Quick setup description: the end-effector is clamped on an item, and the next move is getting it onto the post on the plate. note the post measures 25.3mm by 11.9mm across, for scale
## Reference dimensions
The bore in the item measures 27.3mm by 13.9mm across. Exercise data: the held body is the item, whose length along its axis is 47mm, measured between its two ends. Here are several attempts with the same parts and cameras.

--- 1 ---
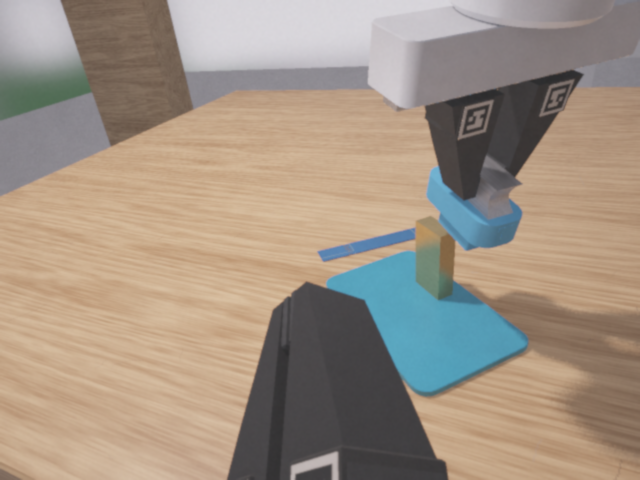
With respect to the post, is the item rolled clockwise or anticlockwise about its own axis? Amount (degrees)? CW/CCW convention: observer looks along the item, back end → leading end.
clockwise, 5°

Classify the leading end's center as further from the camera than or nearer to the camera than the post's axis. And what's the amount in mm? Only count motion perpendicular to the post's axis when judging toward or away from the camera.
nearer, 15.9 mm

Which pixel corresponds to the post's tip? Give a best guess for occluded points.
(435, 225)

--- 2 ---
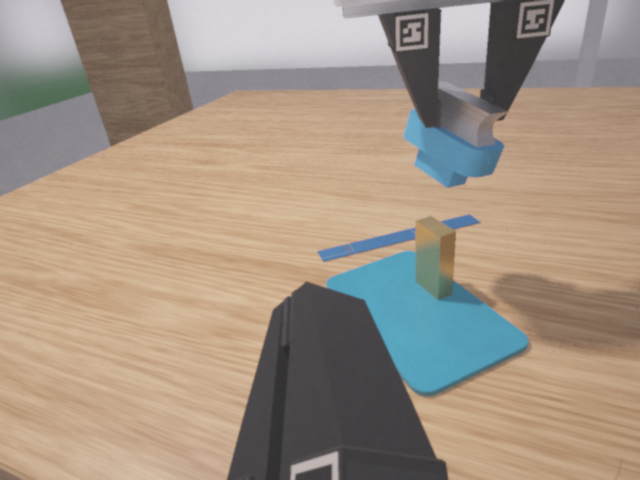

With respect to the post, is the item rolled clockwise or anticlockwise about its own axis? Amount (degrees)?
anticlockwise, 8°

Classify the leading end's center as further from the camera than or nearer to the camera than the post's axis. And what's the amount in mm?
further, 2.2 mm

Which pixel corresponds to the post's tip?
(435, 225)

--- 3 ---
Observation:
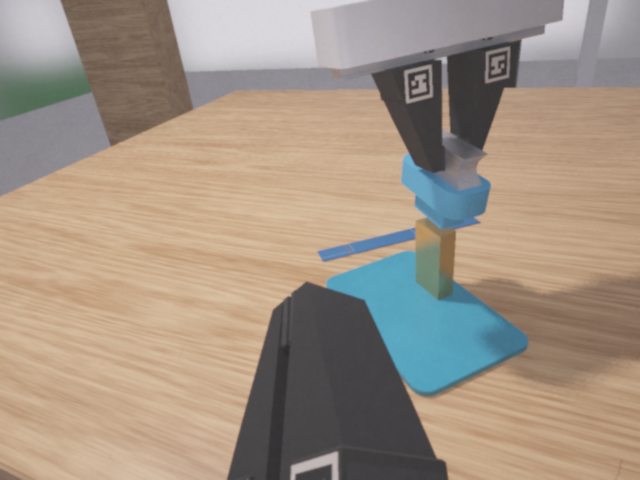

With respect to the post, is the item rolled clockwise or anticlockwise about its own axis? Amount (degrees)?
clockwise, 2°

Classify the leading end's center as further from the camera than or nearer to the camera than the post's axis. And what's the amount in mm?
nearer, 6.2 mm

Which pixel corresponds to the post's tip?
(435, 225)
